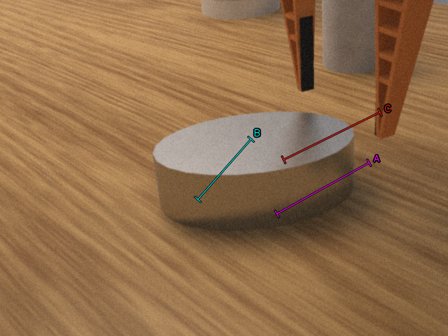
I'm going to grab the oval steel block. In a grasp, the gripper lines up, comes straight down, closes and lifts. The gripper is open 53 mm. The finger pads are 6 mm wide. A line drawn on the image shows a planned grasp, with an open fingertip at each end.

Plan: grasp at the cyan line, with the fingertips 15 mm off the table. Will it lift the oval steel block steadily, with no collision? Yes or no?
No
